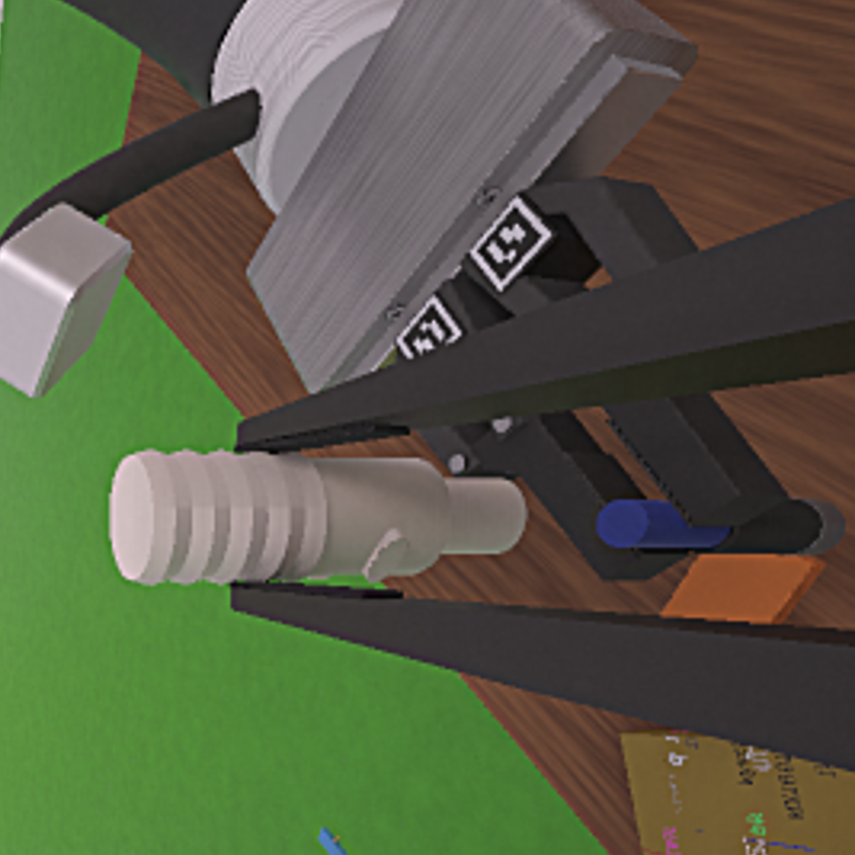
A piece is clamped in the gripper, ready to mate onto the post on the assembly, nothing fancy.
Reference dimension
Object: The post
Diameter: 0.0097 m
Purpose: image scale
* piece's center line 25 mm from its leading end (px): (377, 516)
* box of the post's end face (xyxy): [596, 499, 647, 547]
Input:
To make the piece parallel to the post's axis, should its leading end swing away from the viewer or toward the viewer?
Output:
away
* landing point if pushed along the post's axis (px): (612, 519)
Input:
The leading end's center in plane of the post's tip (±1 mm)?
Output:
no
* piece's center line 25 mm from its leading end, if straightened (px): (388, 513)
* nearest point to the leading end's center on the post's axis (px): (504, 520)
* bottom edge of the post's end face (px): (619, 547)
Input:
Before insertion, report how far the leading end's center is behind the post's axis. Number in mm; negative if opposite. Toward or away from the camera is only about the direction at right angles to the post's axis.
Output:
1.8
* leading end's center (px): (495, 516)
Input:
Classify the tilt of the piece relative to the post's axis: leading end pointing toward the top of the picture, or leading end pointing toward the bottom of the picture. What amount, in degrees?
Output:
1° up
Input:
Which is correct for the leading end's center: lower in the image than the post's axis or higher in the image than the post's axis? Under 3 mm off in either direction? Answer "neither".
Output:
neither
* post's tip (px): (621, 523)
